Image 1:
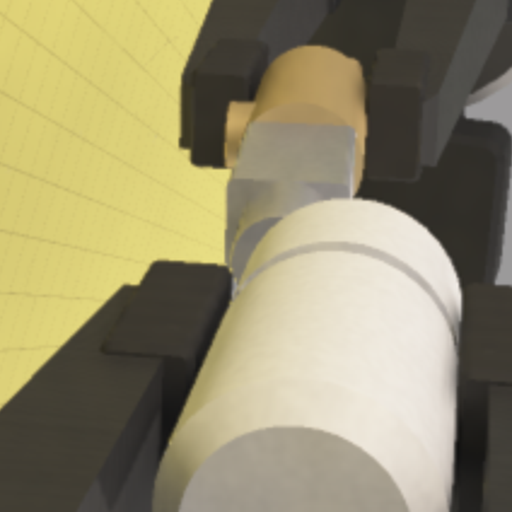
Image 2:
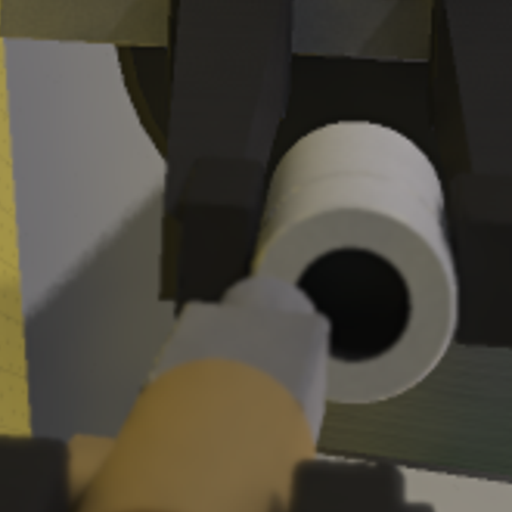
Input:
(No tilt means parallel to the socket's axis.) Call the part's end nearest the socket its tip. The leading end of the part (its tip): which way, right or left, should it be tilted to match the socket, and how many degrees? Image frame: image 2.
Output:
Left, 4°
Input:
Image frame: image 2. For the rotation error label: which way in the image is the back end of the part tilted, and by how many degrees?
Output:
Left, 4°
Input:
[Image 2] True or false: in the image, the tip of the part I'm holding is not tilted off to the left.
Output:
True
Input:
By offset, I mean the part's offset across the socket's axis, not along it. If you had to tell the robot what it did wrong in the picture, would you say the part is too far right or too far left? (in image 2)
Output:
I'd say it's too far left.
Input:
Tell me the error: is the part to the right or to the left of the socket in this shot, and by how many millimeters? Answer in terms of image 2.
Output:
To the left, 6.5 millimeters
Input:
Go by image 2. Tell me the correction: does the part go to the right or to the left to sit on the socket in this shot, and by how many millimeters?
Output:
To the right, 6.5 millimeters
